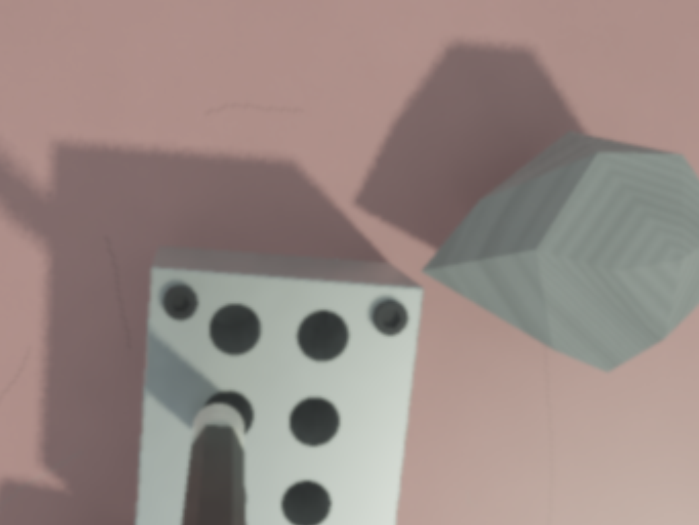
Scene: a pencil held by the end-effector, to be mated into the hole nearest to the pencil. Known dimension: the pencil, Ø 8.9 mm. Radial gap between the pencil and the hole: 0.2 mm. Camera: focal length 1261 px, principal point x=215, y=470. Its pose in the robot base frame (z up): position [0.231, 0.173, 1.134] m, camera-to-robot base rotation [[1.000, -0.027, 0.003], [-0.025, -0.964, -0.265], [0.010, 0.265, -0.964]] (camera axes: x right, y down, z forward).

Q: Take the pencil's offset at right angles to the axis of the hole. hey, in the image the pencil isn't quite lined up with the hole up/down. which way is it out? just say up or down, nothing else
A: down

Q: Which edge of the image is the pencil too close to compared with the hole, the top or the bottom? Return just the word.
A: bottom

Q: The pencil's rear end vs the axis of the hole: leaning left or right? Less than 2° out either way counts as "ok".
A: ok

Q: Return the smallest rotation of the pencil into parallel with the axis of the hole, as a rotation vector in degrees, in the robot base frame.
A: [-1, 1, 0]

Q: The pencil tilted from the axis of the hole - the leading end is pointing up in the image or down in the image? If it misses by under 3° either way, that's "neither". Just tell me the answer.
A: neither

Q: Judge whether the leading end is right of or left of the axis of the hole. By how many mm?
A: 1.8 mm left

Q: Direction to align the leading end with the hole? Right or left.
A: right

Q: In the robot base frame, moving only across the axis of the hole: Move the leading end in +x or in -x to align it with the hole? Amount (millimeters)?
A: 1.8 mm +x

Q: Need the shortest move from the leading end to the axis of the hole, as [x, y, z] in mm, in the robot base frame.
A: [1.8, 1.1, 0.0]
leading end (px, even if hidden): x=218, y=427
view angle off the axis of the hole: 13°

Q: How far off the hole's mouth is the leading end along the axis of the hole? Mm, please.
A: Unclear from nearly end-on: probably 0 to 15 mm. A look from the side would settle it.
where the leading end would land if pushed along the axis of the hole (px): x=218, y=421
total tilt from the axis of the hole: 2°
